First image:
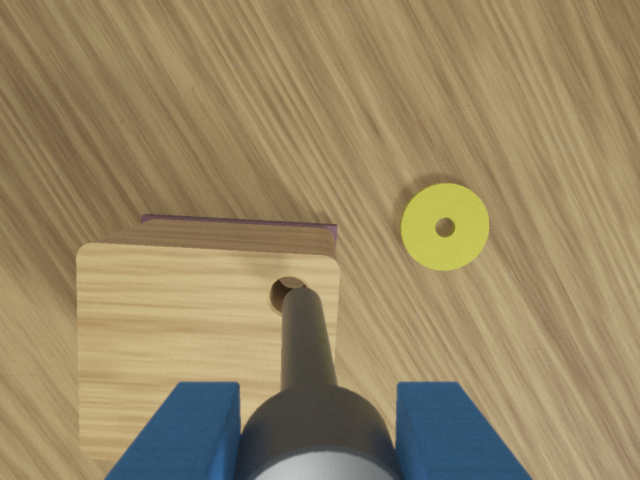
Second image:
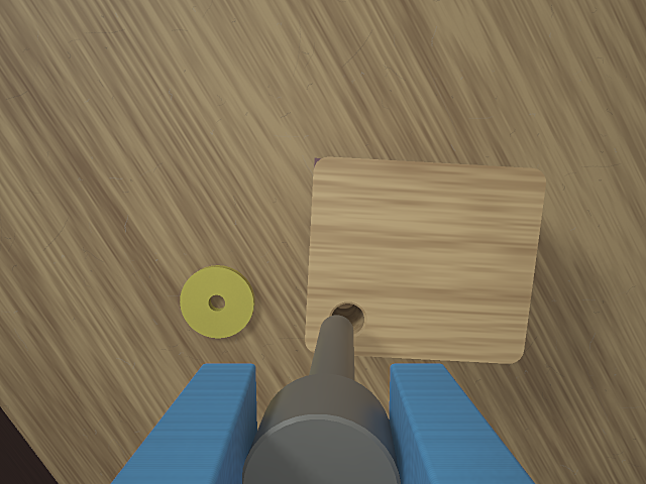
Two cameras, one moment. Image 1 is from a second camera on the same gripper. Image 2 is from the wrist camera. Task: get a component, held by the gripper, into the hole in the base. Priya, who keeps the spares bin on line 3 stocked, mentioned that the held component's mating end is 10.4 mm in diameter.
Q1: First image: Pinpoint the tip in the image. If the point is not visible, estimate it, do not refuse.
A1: (302, 306)
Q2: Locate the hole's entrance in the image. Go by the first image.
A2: (288, 296)
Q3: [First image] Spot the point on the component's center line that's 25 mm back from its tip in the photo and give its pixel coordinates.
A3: (305, 346)
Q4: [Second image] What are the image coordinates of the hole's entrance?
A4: (347, 320)
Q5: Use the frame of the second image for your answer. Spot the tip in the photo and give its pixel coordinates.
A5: (336, 331)
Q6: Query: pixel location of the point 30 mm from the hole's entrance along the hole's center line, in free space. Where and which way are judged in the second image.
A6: (354, 358)
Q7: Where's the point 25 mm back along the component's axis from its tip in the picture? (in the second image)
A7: (333, 360)
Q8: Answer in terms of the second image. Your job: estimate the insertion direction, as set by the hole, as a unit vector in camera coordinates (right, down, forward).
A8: [0.00, -0.16, 0.99]
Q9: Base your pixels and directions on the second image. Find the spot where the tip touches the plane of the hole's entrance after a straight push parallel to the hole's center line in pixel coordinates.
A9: (335, 320)
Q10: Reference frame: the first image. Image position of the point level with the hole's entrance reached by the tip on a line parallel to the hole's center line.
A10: (303, 295)
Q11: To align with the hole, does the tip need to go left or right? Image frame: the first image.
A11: left
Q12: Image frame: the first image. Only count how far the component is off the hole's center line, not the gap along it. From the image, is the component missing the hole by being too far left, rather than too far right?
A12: No
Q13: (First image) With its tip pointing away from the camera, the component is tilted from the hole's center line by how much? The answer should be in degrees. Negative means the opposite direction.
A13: -3
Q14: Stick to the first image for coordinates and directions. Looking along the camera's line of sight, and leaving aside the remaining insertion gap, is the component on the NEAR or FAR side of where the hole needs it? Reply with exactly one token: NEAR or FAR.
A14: NEAR
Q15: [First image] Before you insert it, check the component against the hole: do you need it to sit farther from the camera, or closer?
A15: Farther
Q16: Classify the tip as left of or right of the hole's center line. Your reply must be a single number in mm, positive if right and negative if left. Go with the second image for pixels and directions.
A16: -4.0
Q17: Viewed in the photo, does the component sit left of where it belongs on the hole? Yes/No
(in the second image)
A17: Yes
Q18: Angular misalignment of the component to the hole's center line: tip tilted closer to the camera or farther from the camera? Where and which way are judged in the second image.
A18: farther
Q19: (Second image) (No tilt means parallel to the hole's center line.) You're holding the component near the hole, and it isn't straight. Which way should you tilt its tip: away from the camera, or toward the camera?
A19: toward
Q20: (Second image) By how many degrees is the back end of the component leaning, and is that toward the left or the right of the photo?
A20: 3°, toward the left.
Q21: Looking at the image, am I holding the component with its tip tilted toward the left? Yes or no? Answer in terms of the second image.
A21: No
